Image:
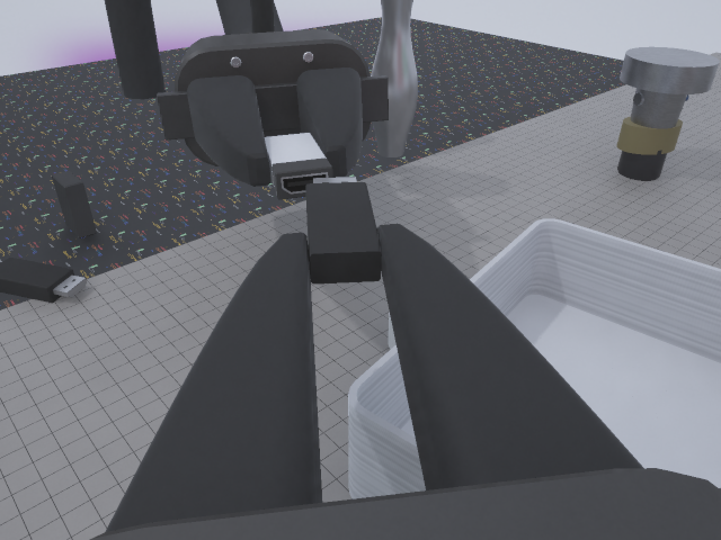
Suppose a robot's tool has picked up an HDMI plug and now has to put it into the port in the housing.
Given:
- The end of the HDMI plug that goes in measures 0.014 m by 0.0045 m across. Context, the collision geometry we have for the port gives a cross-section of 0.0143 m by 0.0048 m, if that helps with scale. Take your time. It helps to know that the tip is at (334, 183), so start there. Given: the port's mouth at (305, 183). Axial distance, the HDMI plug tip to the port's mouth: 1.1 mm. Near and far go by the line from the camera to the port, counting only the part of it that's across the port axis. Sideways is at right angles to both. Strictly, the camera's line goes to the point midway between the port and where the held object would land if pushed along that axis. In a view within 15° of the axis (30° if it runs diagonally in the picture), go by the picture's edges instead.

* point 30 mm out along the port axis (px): (321, 217)
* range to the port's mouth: 19.5 cm
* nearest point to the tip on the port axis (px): (305, 184)

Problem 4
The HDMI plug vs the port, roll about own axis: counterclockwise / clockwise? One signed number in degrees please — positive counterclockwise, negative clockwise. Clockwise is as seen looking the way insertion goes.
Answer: -2.0

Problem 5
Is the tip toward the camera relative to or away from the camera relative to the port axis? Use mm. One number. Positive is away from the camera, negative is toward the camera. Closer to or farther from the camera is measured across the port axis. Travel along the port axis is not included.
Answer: 4

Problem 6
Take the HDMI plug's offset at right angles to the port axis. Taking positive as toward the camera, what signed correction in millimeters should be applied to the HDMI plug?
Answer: +4 mm

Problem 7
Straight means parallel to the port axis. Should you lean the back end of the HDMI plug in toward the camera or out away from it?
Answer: toward

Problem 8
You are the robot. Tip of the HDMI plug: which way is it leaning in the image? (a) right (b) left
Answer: a

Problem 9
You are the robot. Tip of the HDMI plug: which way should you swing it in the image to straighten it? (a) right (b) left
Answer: b
